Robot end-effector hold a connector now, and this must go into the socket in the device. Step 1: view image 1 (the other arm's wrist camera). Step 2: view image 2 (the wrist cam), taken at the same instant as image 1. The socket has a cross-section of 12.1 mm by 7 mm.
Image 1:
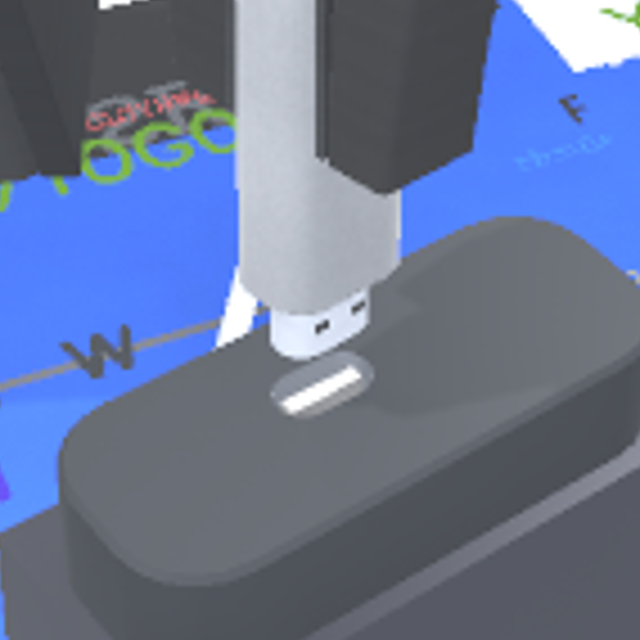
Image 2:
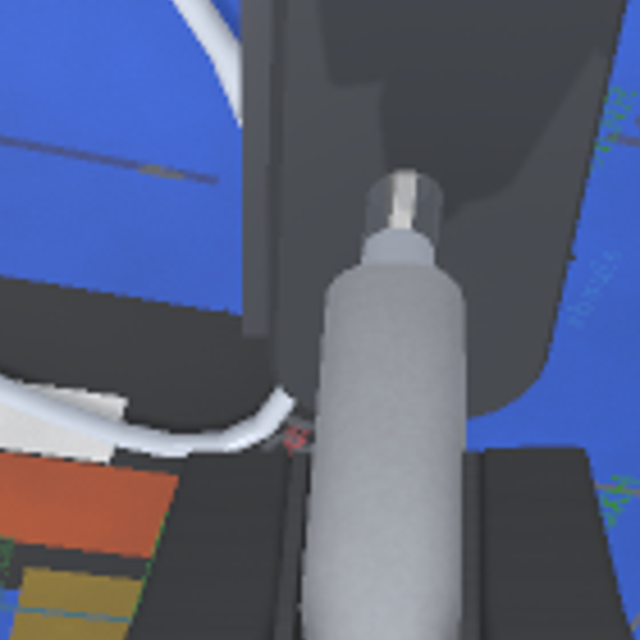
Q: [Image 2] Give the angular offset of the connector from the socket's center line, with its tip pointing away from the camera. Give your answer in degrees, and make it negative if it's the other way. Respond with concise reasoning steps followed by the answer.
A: Tip at [400, 275]
30 mm back along its center line: [389, 524]
If it were straight, that would be at [421, 541]
The difference has a component of 17.8 px closer to the camera
At about 7.23 px/mm, that's 17.8 / 7.23 = 2.5 mm
Its back end leans asin(2.5 / 30) = 5° that way, so its tip points farther from the camera
So: +5

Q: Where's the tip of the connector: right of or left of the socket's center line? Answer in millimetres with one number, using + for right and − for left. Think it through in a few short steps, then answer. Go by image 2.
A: Tip at [400, 275], socket at [403, 219]
Gap along the axis ≈ 7.3 mm
Pushed straight in, it lands at [395, 219]
Its miss has a component of 7.5 px left
Scale that way ≈ 10.62 px/mm
Offset = 7.5 / 10.62 = 0.7 mm
So: -0.7

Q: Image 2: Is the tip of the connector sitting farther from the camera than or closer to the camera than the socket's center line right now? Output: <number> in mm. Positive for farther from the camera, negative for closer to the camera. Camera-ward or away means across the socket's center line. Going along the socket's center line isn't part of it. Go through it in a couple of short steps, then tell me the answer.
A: Image 2: tip at [400, 275], socket at [403, 219]
Image 1: tip at [319, 331], socket at [322, 384]
Let g be the gap along the axis, d the offset away from image 2's camera, and s the offset to the right in image 2
s ≈ -0.7 mm
In image 2 it looks 5.0 mm out along the axis: 0.69 g + 0.72 d = 5.0
In image 1 it looks 5.6 mm out along the axis: 0.71 g - 0.48 d - 0.5 s = 5.6
Solving: g = 7.3 mm, d = -0.1 mm
So: -0.1

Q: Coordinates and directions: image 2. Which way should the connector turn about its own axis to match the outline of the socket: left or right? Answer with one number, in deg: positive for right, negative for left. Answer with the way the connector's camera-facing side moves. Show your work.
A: Across its tip, its midline runs from [364, 275] to [435, 274]
Matched to the socket, that would run from [364, 272] to [435, 278]
So it's rolled about 7° left
So: +7

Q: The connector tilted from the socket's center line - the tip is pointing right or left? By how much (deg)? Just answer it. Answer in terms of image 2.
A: Right, 5°

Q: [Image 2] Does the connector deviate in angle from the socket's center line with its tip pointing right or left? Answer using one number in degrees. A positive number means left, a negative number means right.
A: -5
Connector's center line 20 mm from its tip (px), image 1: [320, 175]
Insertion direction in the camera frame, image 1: [-0.05, 0.81, 0.58]
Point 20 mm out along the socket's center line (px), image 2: [416, 380]
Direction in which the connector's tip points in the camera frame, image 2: [0.00, -0.75, 0.66]
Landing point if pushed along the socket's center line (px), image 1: [318, 380]

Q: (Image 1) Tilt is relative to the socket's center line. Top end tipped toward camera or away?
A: away

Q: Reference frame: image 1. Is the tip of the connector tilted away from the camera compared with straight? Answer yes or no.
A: no
